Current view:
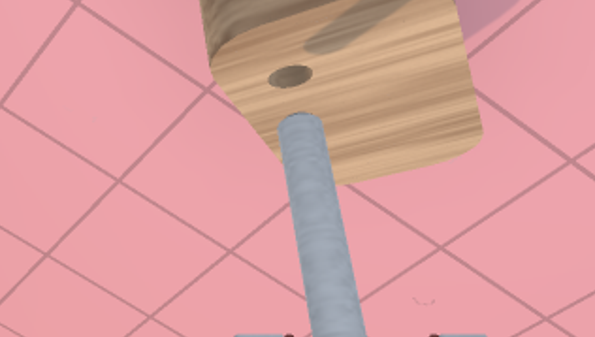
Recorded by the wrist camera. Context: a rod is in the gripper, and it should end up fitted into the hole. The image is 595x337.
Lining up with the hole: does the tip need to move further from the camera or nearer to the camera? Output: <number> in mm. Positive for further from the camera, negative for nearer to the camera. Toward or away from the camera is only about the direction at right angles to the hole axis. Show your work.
Tip at [298, 120], hole at [290, 76]
Gap along the axis ≈ 10.1 mm
Pushed straight in, it lands at [287, 66]
Its miss has a component of 10.4 px nearer to the camera
Scale that way ≈ 2.93 px/mm
Offset = 10.4 / 2.93 = 3.5 mm
Answer: 3.5
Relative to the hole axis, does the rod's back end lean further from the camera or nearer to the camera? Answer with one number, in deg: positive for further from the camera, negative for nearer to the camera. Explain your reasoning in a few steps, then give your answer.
If it were straight, the rod would be seen about 64° from end-on
It's seen about 57° from end-on
Its back end leans 64 - 57 = 7° nearer to the camera, so its tip points further from the camera
Answer: -7
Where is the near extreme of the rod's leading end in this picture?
[296, 112]
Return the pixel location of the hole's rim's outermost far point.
[292, 87]
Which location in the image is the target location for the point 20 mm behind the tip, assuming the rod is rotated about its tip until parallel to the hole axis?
[323, 240]
